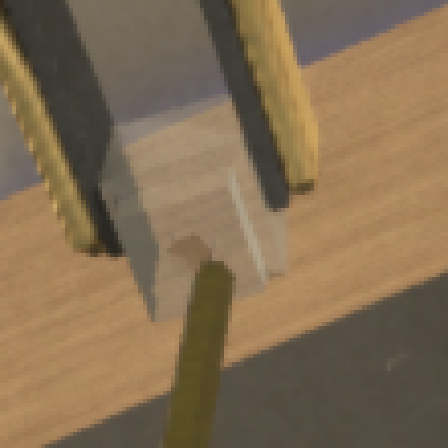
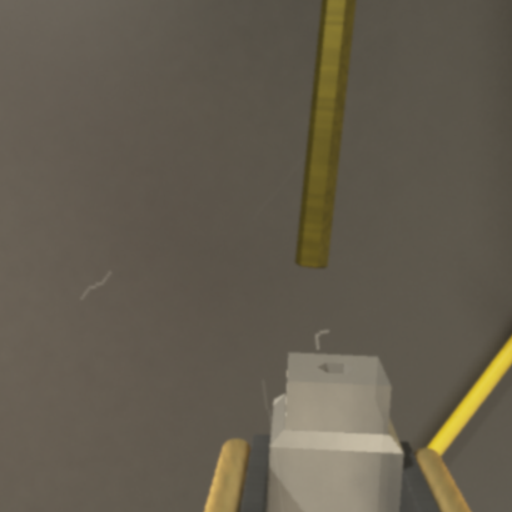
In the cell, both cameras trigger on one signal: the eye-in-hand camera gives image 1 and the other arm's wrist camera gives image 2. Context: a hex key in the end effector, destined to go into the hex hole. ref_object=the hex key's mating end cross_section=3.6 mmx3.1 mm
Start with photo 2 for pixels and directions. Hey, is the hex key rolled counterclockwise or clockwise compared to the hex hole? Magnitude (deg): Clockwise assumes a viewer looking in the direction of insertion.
11 degrees clockwise
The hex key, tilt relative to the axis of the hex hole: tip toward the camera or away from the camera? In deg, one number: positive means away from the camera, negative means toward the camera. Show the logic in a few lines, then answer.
Tip at [311, 266]
20 mm back along its center line: [331, 75]
If it were straight, that would be at [321, 73]
The difference has a component of 1.2 px away from the camera
At about 1.62 px/mm, that's 1.2 / 1.62 = 0.7 mm
Its tail end leans asin(0.7 / 20) = 2° that way, so its tip points toward the camera
Final answer: -2
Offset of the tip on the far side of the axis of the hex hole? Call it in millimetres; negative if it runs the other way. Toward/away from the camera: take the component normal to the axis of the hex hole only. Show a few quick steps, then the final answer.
Photo 2: tip at [311, 266], hex hole at [336, 368]
Photo 1: tip at [214, 277], hex hole at [190, 257]
Let g be the gap along the axis, d the offset away from photo 2's camera, and s the offset to the right in photo 2
s ≈ -3.4 mm
In photo 2 it looks 10.5 mm out along the axis: 0.95 g + 0.31 d + 0.01 s = 10.5
In photo 1 it looks 1.3 mm out along the axis: 0.38 g + 0.85 d + 0.37 s = 1.3
Solving: g = 11.8 mm, d = -2.3 mm
Final answer: -2.3
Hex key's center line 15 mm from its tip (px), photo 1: [199, 364]
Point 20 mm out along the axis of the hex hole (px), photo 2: [346, 189]
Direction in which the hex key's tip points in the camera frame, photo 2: [-0.10, 0.99, 0.10]
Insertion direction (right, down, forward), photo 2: [-0.05, 0.99, 0.13]
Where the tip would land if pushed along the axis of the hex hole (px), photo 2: [305, 372]
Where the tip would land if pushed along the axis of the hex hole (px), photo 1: [219, 225]
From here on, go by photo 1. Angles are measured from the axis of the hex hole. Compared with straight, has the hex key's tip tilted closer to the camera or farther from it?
Closer to the camera.
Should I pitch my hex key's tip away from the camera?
Yes.
